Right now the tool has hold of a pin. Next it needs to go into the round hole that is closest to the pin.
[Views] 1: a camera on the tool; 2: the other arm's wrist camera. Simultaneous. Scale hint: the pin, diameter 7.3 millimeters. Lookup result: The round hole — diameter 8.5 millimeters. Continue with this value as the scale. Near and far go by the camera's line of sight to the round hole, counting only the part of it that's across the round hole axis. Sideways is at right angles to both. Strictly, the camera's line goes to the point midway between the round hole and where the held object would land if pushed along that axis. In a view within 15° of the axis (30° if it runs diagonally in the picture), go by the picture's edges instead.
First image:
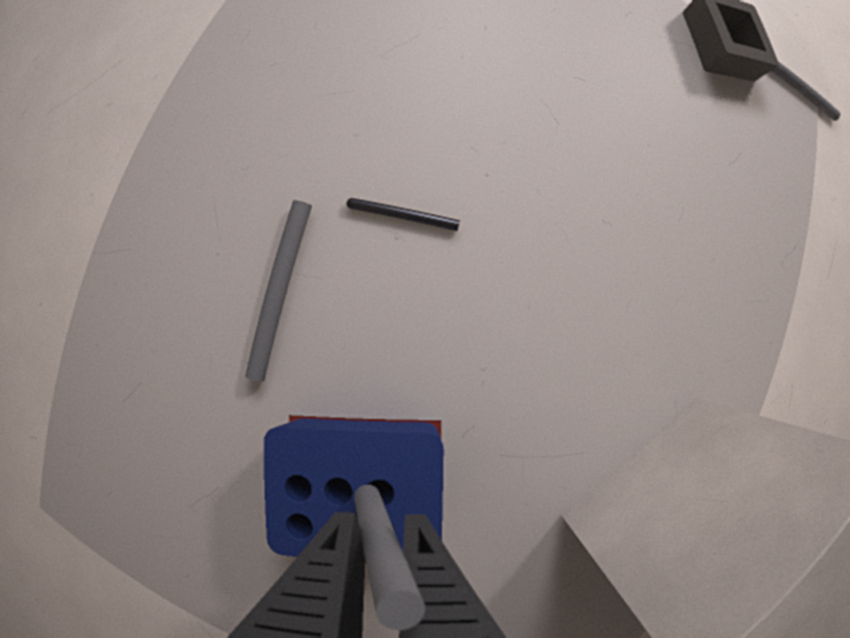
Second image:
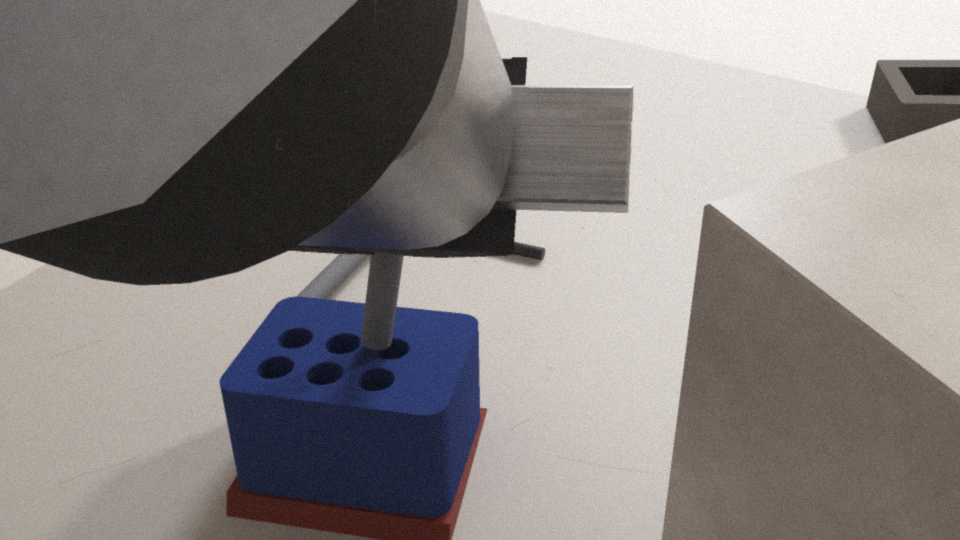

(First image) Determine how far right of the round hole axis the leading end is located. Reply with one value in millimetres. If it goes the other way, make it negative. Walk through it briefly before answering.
Leading end at [367, 496], round hole at [379, 493]
Gap along the axis ≈ 2.3 mm
Pushed straight in, it lands at [368, 494]
Its miss has a component of 10.4 px left
Scale that way ≈ 3.44 px/mm
Offset = 10.4 / 3.44 = 3.0 mm
Final answer: -3.0
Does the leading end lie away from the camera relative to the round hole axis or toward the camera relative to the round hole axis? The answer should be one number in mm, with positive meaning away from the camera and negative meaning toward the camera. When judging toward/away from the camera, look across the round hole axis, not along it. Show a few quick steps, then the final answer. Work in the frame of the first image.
The first image: leading end at [367, 496], round hole at [379, 493]
The second image: leading end at [376, 340], round hole at [391, 348]
Let g be the gap along the axis, d the offset away from the first image's camera, and s the offset to the right in the first image
s ≈ -3.0 mm
In the first image it looks 2.1 mm out along the axis: 0.27 g + 0.96 d + 0.04 s = 2.1
In the second image it looks 2.2 mm out along the axis: 0.82 g - 0.45 d - 0.35 s = 2.2
Solving: g = 2.3 mm, d = 1.7 mm
Final answer: 1.7
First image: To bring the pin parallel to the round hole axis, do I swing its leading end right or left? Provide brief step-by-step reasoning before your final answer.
Leading end at [367, 496]
50 mm back along its center line: [388, 570]
If it were straight, that would be at [337, 567]
The difference has a component of 48.8 px right
At about 5.61 px/mm, that's 48.8 / 5.61 = 8.7 mm
Its rear end leans asin(8.7 / 50) = 10° that way, so its leading end points left
Final answer: Right
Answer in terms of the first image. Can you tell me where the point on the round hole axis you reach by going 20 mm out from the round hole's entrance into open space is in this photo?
[372, 514]
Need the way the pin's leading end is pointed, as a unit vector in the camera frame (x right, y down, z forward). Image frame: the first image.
[-0.20, 0.12, 0.97]
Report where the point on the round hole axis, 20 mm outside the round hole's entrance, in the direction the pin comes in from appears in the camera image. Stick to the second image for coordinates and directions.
[385, 276]
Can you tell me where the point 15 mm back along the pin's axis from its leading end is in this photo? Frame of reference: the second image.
[382, 289]
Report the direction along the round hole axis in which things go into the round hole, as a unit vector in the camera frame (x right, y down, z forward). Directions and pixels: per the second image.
[0.01, 0.87, 0.50]
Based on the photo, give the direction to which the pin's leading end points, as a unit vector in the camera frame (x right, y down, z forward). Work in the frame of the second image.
[-0.17, 0.83, 0.53]
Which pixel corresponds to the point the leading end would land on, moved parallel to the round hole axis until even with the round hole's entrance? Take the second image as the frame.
[376, 348]
